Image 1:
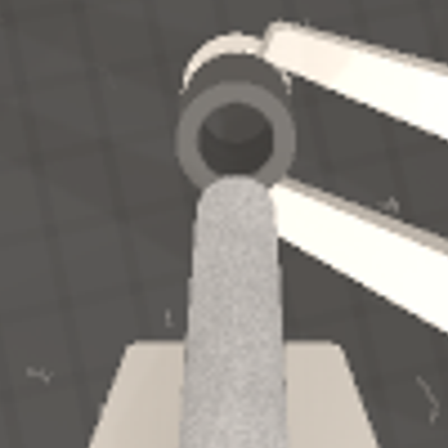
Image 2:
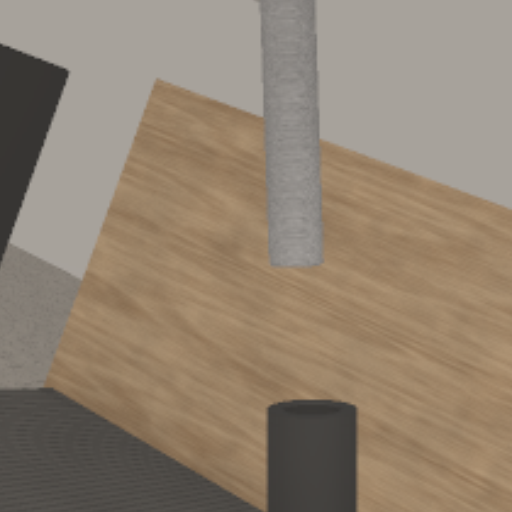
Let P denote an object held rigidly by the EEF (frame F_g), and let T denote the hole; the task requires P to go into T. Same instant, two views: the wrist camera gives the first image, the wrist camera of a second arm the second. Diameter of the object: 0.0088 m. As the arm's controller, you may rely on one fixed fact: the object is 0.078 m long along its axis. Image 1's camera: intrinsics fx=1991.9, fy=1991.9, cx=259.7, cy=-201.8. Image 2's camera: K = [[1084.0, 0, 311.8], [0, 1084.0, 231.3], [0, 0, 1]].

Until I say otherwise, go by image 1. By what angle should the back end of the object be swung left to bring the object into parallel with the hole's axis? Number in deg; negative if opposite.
0
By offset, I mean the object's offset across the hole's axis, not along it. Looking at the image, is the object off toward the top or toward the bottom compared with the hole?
It's off toward the bottom of the image.
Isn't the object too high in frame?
No
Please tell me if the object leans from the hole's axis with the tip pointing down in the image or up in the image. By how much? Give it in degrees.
up, 2°
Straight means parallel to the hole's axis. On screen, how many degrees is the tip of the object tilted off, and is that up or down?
2°, up
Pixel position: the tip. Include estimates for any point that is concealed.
(236, 213)
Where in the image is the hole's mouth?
(236, 141)
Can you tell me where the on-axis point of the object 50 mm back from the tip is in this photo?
(234, 385)
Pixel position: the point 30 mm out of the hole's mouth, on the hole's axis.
(235, 203)
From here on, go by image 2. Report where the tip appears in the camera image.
(296, 265)
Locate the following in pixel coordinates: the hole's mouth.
(312, 408)
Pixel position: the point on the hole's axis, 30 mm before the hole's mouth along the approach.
(312, 225)
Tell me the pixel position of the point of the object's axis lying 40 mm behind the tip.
(288, 15)
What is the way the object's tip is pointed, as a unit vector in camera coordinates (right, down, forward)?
[0.03, 1.00, 0.06]
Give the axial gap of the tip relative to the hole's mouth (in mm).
24 mm
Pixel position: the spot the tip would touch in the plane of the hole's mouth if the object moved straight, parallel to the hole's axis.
(296, 409)
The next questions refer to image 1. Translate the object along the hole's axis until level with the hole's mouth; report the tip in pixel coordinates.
(236, 164)
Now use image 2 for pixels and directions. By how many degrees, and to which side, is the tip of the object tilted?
2° to the right
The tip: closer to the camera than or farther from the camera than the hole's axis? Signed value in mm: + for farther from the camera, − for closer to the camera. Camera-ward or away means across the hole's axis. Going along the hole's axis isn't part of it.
-1
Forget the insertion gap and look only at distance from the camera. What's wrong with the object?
Too close to the camera.
